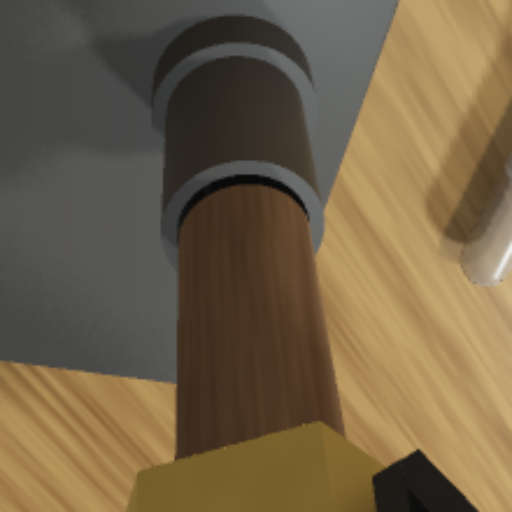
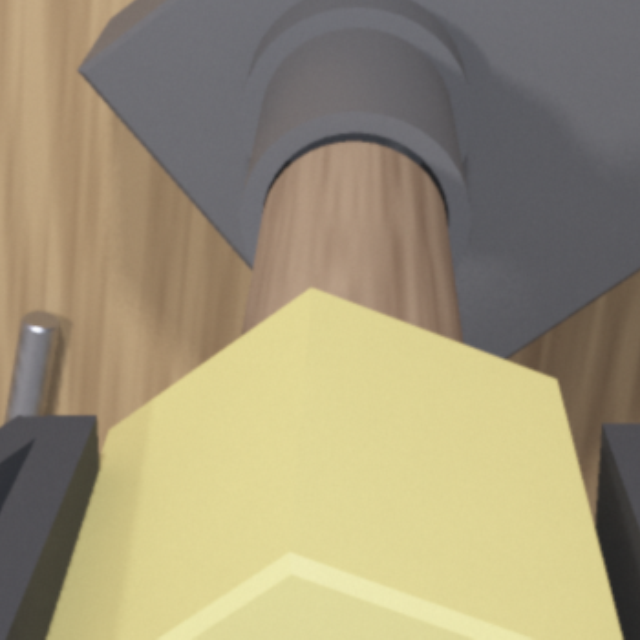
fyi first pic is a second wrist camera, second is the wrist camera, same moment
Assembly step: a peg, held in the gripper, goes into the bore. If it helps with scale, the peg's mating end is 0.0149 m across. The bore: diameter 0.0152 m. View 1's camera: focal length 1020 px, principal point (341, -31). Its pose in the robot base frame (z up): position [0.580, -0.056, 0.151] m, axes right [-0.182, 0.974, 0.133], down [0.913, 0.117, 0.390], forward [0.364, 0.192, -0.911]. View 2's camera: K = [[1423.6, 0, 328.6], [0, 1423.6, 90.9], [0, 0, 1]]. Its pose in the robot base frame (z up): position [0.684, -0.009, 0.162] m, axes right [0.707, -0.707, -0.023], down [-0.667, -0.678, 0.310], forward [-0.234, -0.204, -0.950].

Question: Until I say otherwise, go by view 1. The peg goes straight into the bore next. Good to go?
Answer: Yes. It's lined up and straight, so slide it straight in.
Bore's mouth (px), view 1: (243, 230)
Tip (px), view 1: (245, 239)
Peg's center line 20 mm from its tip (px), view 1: (255, 372)
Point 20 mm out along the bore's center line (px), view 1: (253, 358)
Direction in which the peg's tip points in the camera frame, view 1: [-0.13, -0.39, 0.91]
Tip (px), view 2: (354, 228)
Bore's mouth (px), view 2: (355, 220)
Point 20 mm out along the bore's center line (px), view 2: (353, 337)
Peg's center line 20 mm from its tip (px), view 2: (351, 349)
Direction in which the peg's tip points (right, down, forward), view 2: [0.02, -0.31, 0.95]
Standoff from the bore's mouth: 1.8 mm
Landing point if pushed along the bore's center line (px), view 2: (354, 219)
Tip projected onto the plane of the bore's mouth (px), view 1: (244, 229)
